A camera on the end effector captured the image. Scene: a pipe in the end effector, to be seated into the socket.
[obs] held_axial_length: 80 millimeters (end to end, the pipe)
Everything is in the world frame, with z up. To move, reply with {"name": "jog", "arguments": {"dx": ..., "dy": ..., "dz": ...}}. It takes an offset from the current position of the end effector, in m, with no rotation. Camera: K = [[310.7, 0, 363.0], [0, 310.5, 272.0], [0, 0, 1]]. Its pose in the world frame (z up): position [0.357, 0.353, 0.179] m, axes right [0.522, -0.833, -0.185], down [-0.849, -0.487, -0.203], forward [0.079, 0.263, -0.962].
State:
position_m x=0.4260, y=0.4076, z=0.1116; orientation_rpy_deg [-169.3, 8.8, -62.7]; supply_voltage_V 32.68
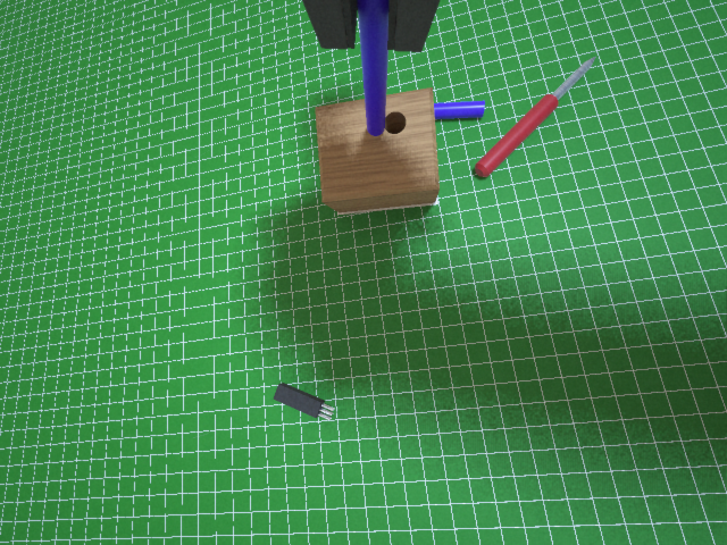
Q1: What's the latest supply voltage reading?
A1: 32.68 V
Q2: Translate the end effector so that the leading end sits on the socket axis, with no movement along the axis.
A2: {"name": "jog", "arguments": {"dx": 0.0064, "dy": -0.0070, "dz": 0.0003}}
